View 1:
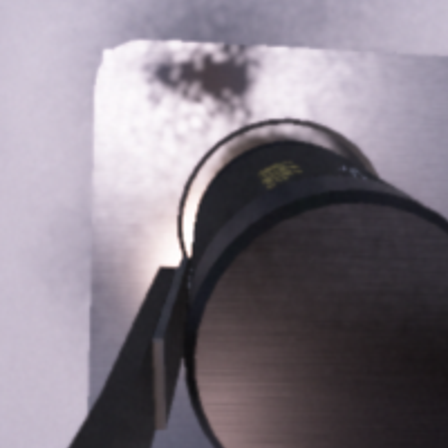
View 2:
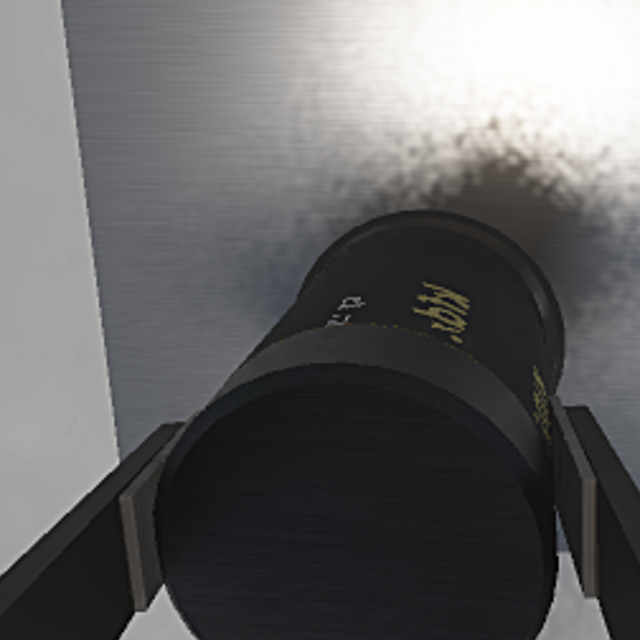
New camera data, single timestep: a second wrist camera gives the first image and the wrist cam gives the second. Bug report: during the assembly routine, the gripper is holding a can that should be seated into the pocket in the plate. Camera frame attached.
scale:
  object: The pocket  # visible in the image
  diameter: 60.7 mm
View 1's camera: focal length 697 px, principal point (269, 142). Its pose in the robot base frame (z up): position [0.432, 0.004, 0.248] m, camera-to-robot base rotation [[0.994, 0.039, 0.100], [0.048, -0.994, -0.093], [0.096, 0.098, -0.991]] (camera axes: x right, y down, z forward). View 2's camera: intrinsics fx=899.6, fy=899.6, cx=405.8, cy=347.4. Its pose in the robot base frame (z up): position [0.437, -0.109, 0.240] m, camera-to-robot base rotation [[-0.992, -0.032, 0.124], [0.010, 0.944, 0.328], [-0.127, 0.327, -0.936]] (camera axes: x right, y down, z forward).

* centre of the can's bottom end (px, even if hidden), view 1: (287, 234)
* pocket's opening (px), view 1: (284, 224)
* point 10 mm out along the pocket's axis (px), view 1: (288, 232)
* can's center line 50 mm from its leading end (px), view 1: (314, 284)
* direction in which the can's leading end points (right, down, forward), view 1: [-0.09, -0.10, 0.99]
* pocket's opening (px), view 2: (425, 346)
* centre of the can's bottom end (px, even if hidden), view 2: (421, 345)
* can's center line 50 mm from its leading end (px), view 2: (390, 437)
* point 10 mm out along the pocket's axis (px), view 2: (420, 361)
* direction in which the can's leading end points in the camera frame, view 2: [0.13, -0.33, 0.94]
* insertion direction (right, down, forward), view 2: [0.13, -0.33, 0.94]
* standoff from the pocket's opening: 4 mm
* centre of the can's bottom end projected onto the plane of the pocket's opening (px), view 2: (423, 339)
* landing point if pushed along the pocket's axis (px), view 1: (285, 230)
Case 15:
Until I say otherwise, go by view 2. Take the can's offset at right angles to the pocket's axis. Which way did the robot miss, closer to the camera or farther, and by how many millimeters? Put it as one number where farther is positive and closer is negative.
-2 mm
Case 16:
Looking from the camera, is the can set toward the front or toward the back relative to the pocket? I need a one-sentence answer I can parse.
It is set toward the front.
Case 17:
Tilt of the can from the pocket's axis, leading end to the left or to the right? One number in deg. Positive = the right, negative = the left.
0
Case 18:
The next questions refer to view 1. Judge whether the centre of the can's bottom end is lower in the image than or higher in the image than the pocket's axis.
lower
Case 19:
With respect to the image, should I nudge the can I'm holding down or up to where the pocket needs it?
up
